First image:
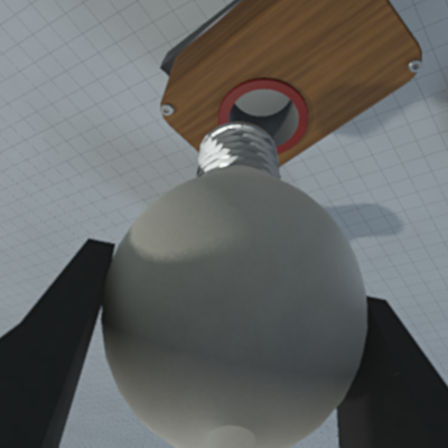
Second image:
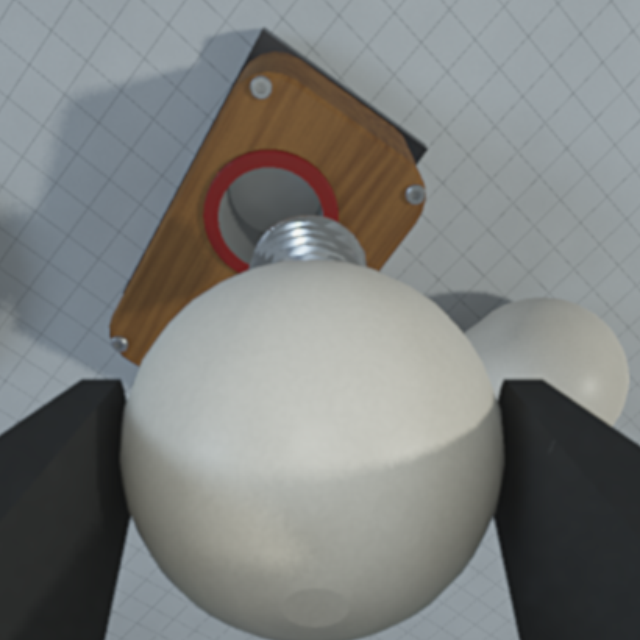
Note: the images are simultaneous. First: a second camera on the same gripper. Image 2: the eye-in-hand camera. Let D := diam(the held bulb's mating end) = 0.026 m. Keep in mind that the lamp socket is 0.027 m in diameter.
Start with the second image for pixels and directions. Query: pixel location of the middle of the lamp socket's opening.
(271, 221)
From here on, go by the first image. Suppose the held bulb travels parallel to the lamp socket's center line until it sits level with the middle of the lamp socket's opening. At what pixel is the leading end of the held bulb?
(239, 112)
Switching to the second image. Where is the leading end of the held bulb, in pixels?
(308, 267)
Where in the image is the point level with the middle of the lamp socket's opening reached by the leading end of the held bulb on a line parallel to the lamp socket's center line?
(308, 224)
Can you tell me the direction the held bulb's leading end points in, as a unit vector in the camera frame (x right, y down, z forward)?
[-0.01, -0.61, 0.79]
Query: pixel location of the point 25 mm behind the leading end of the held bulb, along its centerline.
(309, 327)
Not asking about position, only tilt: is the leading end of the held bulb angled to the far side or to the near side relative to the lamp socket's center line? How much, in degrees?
3° to the near side
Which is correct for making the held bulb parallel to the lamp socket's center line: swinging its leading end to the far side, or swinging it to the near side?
Far side
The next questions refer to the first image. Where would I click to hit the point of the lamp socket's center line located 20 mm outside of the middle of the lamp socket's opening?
(265, 150)
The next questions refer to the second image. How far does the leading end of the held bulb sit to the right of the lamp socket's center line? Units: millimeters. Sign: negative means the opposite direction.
9.7
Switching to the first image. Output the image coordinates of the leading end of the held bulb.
(238, 153)
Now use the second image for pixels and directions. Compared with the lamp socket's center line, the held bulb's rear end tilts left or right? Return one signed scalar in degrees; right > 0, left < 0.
1
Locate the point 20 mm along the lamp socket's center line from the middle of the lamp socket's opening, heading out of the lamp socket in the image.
(266, 251)
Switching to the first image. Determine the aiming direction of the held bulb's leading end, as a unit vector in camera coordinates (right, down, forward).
[0.00, -0.46, 0.89]
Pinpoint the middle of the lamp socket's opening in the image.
(263, 120)
